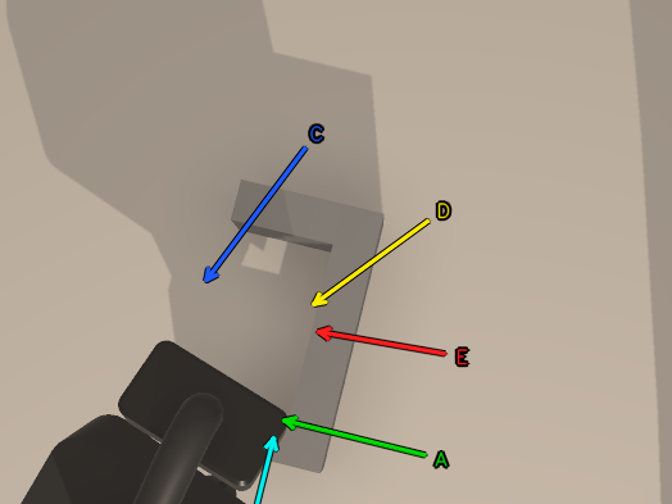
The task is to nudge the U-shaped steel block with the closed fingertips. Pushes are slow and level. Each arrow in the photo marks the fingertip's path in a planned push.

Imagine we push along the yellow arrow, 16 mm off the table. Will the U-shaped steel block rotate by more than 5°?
Yes
